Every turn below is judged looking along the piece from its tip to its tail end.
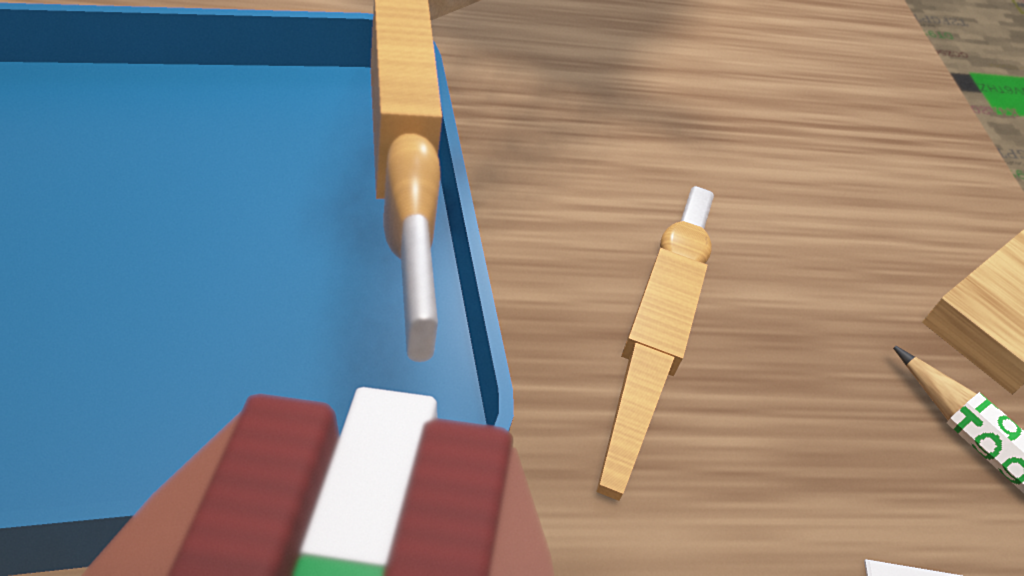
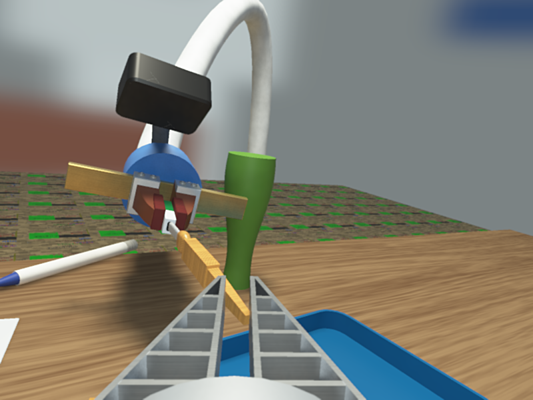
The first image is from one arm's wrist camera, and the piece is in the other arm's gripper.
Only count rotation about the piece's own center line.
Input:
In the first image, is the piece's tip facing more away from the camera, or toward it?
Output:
Toward

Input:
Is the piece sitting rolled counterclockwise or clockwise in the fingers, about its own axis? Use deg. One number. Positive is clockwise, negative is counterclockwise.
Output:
-9
